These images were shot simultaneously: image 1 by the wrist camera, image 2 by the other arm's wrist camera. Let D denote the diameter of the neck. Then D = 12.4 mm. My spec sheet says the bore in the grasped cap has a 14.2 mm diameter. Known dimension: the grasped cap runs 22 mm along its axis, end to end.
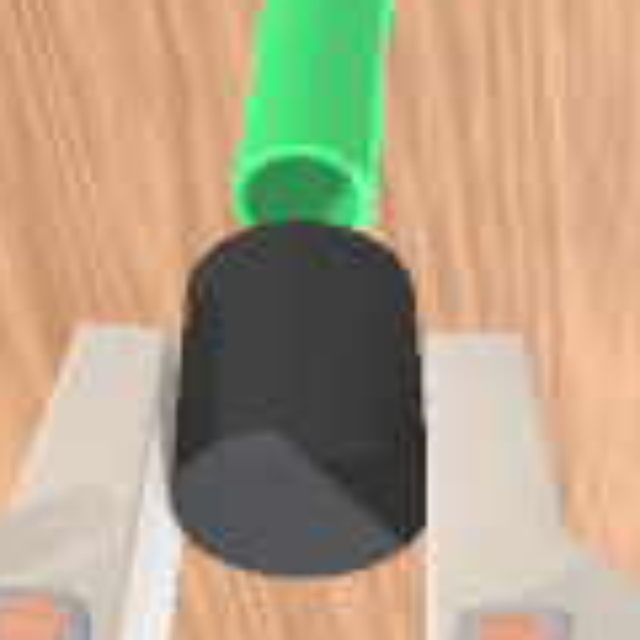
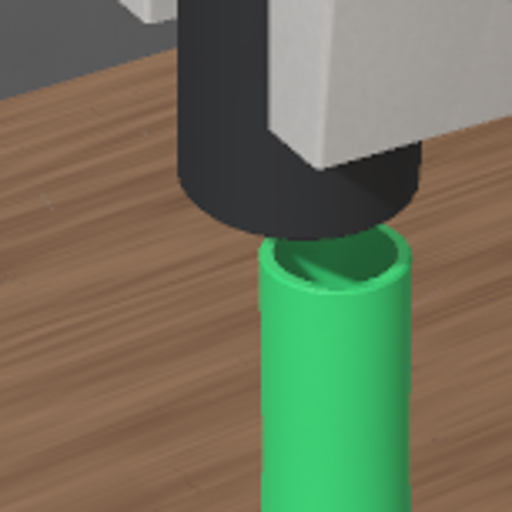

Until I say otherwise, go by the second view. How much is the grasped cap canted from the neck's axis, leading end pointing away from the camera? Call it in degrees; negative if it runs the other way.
4
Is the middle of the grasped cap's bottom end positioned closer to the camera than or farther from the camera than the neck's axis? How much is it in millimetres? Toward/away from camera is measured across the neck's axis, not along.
closer, 2 mm
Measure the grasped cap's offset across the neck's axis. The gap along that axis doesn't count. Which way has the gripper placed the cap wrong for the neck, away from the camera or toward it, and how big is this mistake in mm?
Toward the camera, 2 mm.
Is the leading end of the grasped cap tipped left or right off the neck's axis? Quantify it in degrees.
left, 2 degrees
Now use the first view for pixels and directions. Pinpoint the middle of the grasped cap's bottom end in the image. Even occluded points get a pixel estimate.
(300, 300)
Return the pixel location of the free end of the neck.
(302, 200)
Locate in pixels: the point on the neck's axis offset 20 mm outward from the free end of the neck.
(282, 375)
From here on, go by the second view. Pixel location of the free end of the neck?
(335, 251)
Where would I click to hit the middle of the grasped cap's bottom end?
(297, 173)
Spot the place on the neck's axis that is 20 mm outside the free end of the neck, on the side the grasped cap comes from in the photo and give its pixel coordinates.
(335, 30)
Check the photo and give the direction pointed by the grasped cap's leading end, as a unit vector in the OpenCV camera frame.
[0.02, 0.88, 0.47]
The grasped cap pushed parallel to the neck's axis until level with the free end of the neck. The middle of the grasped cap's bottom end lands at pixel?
(298, 264)
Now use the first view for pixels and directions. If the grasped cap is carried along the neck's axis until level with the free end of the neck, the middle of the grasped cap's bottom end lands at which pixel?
(307, 231)
